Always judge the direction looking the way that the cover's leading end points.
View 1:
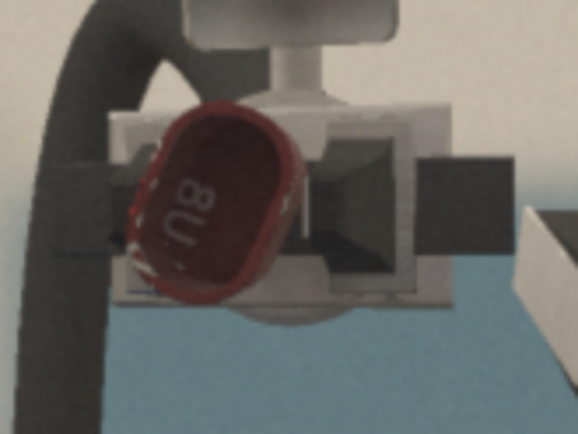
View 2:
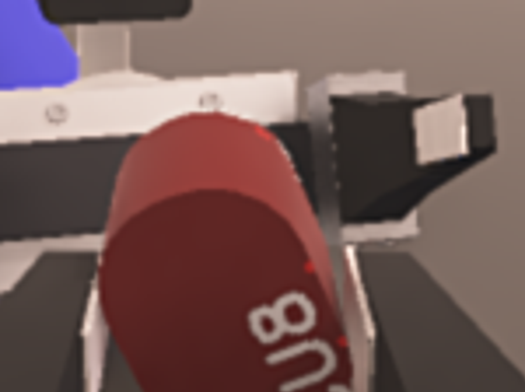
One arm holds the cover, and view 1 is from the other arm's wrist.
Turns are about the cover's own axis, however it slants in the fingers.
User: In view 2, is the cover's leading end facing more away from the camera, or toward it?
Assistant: away
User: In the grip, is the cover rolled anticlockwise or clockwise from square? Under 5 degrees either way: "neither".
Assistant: anticlockwise
